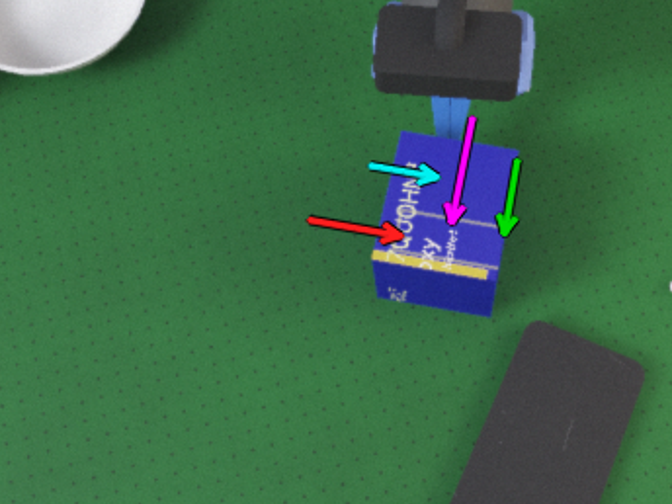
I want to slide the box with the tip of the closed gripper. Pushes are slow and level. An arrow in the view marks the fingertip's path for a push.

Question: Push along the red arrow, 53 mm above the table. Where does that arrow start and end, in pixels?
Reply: From [310, 220] to [399, 235]

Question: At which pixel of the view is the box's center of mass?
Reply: [446, 225]

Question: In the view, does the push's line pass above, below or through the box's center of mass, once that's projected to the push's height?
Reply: Below it

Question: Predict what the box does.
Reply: It slides, and turns counterclockwise by about 5° (seen from above).
